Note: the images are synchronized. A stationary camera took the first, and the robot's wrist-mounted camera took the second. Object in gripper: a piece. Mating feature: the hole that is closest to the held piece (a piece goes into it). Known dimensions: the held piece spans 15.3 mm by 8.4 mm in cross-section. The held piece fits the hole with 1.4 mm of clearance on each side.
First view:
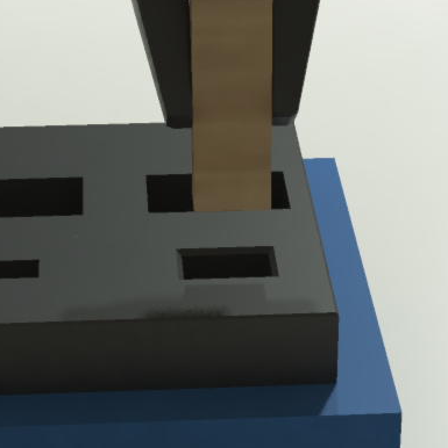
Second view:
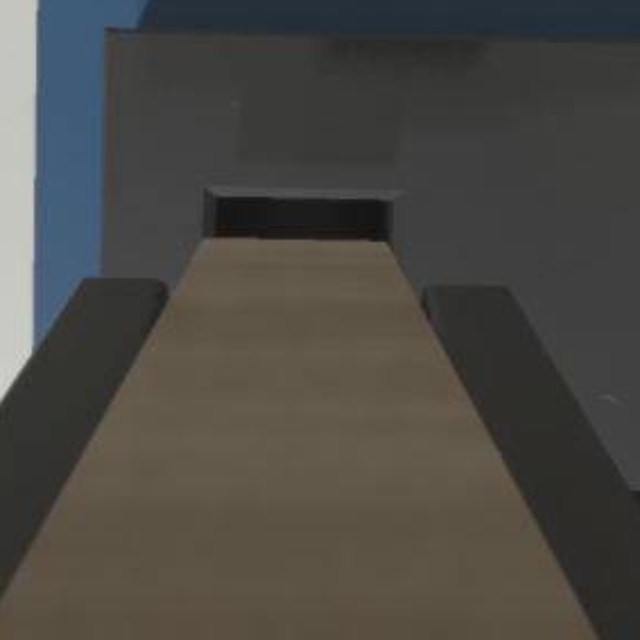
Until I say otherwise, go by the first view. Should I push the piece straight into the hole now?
Yes. It's lined up and straight, so guide it straight in.
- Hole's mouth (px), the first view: (226, 262)
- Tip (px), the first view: (231, 202)
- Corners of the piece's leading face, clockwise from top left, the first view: (192, 194), (267, 192), (270, 210), (194, 213)
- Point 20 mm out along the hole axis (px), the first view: (226, 174)
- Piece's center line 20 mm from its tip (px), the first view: (230, 111)
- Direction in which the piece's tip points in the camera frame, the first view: [0.01, 0.87, 0.49]
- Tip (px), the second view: (293, 288)
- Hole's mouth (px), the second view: (303, 254)
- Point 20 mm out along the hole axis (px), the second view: (305, 308)
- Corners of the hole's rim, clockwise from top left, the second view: (214, 197), (394, 201), (392, 311), (212, 307)
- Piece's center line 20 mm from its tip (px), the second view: (293, 368)
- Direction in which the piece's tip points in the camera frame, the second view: [-0.01, -0.03, 1.00]
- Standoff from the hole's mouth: 13.8 mm
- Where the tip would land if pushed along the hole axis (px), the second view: (294, 254)
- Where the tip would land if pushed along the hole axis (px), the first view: (231, 262)
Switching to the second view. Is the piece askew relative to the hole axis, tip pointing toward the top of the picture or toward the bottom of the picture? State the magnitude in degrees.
0 deg
